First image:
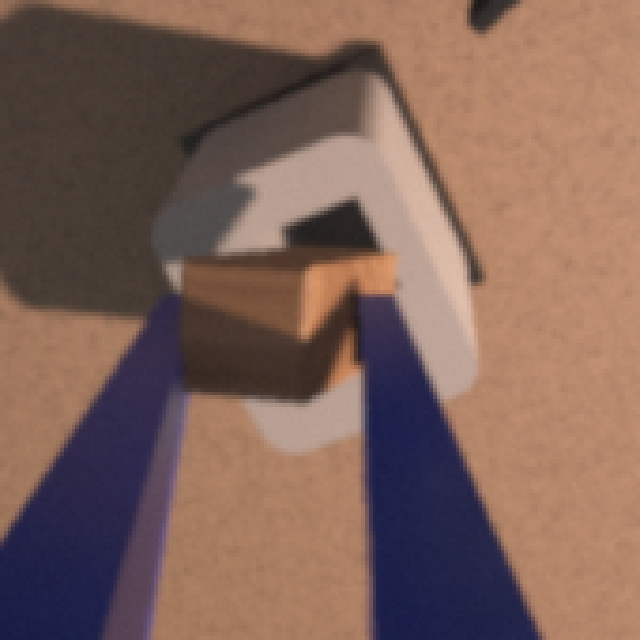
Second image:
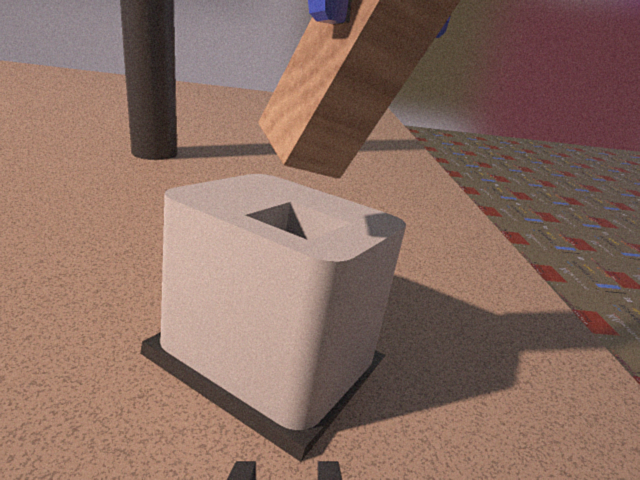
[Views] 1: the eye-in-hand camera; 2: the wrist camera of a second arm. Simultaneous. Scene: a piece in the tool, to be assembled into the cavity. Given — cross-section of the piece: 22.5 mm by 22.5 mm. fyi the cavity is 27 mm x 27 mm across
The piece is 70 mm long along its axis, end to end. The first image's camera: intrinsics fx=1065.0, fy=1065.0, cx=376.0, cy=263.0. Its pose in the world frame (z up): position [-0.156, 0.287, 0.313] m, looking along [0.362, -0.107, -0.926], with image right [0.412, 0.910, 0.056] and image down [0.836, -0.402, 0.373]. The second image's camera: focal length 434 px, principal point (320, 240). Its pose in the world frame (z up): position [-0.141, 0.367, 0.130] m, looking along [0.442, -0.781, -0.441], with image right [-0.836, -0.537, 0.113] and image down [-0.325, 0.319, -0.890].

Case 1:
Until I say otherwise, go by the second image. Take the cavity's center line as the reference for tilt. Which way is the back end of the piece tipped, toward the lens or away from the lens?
Toward the lens
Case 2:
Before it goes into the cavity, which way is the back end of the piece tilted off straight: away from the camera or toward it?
The back end is tilted 12° toward the camera.
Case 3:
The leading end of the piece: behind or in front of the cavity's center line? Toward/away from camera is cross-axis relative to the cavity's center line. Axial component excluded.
In front
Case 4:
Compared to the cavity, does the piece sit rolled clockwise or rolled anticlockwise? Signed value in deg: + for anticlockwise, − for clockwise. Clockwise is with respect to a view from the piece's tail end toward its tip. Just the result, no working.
-25
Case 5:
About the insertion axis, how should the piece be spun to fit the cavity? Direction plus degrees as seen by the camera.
CCW 25°
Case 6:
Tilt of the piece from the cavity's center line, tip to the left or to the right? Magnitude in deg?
Left, 21°
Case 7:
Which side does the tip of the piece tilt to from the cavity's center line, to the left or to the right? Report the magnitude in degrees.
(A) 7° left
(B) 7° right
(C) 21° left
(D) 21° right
C
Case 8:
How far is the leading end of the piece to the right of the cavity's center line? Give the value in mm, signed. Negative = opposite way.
-3.5
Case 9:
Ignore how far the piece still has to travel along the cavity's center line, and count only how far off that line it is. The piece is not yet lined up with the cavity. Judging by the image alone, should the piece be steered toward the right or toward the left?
Toward the right
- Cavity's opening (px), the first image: (329, 262)
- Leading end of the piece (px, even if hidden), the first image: (346, 298)
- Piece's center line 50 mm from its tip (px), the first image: (278, 319)
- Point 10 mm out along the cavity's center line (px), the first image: (327, 279)
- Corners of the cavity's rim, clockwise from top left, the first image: (256, 237), (356, 195), (401, 288), (304, 326)
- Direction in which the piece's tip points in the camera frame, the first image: [0.22, -0.04, 0.97]
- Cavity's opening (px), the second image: (298, 219)
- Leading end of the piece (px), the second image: (298, 152)
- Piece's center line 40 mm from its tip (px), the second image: (367, 36)
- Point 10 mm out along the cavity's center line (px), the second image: (303, 192)
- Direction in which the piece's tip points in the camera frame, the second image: [-0.50, 0.71, 0.49]
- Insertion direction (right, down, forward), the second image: [-0.16, 0.91, 0.37]
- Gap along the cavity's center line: 23.9 mm
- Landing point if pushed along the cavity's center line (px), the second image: (288, 221)
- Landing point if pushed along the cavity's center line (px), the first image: (351, 256)
